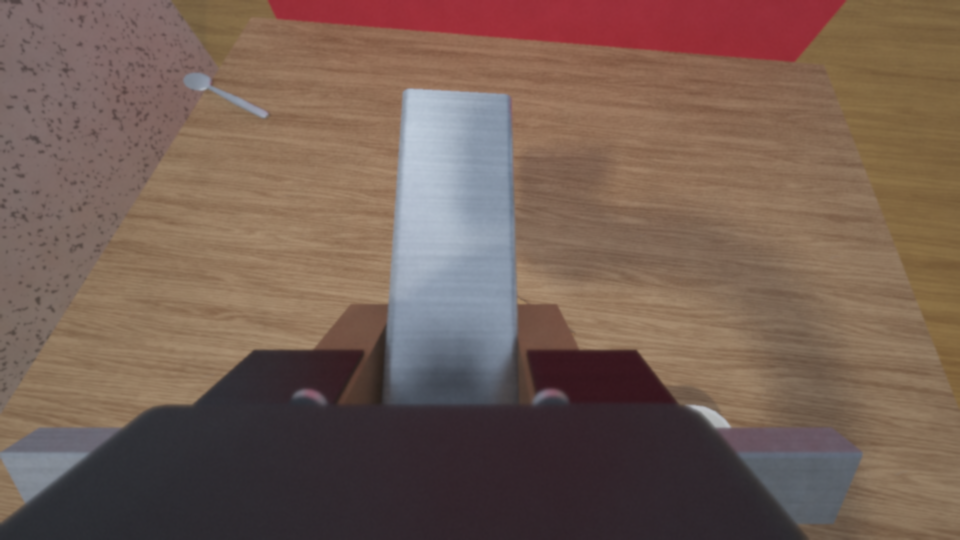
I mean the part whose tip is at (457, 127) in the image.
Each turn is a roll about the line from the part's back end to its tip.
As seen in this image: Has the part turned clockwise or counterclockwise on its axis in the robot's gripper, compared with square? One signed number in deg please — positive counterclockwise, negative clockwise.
-4
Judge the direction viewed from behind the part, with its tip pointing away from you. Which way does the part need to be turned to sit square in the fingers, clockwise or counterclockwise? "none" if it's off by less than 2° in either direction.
counterclockwise
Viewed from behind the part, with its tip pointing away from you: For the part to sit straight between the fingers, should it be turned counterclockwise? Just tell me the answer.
yes
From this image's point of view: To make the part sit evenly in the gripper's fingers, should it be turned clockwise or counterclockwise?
counterclockwise
